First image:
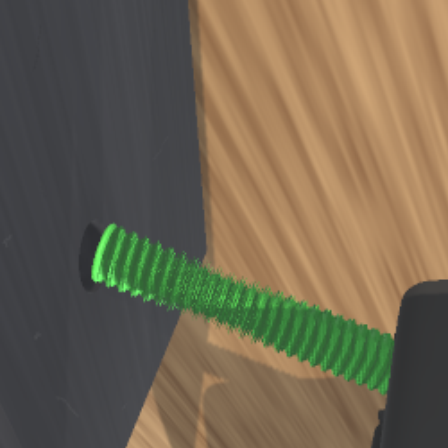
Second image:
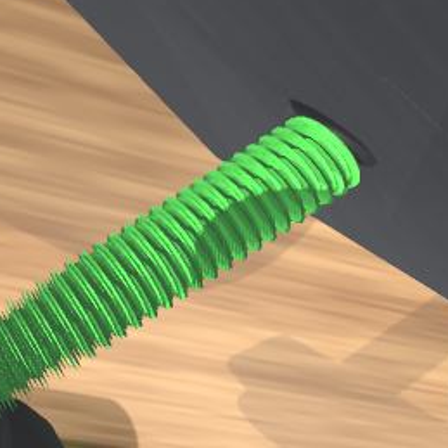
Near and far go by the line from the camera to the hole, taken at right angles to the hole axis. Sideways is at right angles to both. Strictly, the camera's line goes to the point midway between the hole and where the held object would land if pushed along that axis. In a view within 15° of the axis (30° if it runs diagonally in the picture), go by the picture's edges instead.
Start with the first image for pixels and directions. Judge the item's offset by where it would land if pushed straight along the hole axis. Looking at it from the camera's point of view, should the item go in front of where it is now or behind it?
behind
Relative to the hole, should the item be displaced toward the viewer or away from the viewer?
Away from the viewer
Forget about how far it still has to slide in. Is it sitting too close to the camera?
Yes
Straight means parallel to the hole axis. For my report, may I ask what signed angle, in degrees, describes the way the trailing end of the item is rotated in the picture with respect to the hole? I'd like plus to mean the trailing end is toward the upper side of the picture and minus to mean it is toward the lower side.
-14°
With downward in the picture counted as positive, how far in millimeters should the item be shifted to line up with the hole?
+0.6 mm
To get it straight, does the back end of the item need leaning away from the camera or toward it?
Toward the camera
